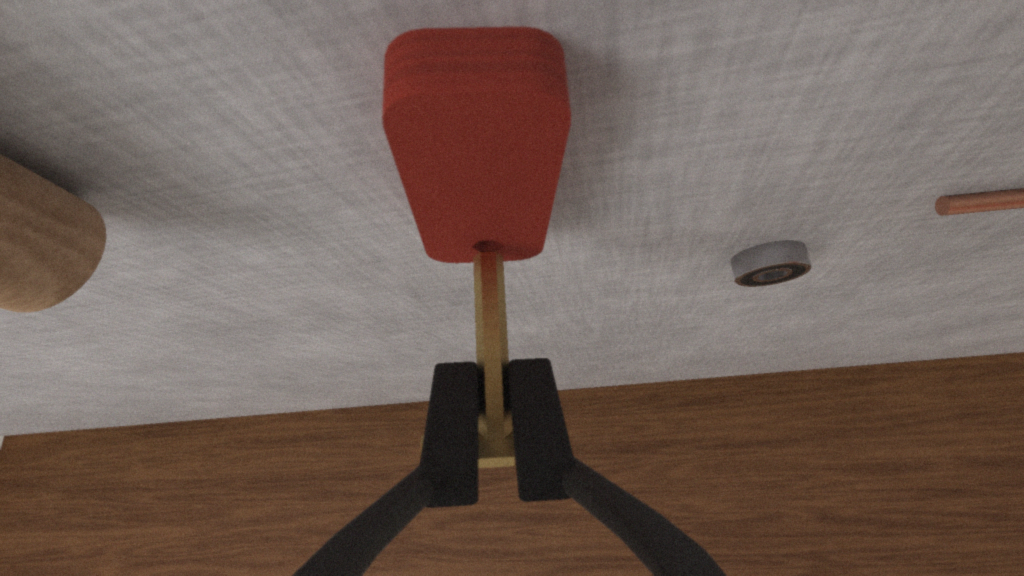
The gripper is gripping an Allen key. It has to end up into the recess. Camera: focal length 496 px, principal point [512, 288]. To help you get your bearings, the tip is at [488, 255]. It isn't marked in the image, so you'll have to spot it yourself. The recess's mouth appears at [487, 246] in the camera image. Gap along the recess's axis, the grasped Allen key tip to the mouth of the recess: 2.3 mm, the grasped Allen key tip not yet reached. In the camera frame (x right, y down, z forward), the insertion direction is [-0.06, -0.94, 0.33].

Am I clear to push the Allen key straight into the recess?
Yes. It's lined up and straight, so slide it straight in.
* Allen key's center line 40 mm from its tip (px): [495, 424]
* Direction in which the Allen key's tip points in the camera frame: [-0.06, -0.94, 0.33]
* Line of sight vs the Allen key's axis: 67 degrees
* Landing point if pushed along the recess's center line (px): [487, 246]
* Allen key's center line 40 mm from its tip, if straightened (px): [495, 424]
